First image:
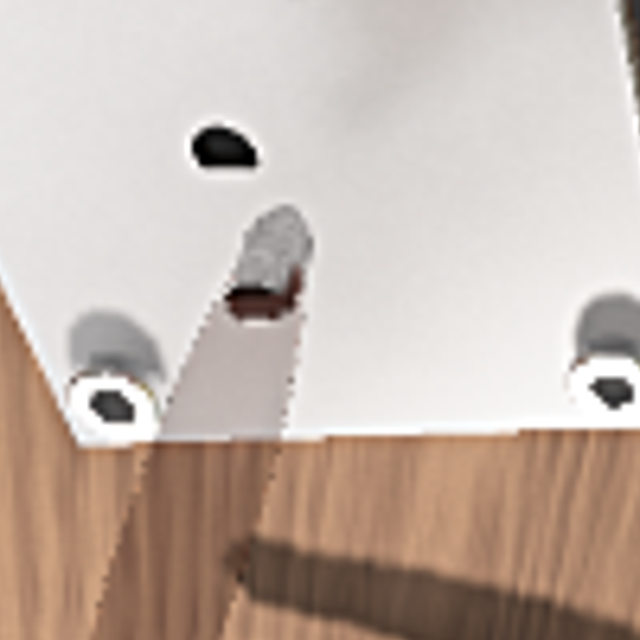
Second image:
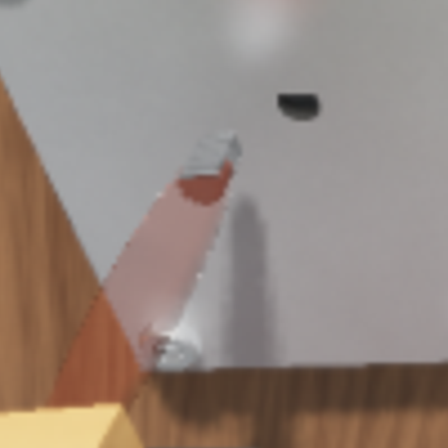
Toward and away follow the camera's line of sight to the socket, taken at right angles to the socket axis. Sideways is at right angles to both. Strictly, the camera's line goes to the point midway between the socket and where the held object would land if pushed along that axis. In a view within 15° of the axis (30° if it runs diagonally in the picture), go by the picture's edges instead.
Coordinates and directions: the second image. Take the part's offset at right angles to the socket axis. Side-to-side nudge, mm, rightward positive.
5.4 mm
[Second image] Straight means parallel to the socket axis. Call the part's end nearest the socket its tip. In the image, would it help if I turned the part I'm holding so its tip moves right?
No
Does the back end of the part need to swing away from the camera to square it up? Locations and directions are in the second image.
Yes
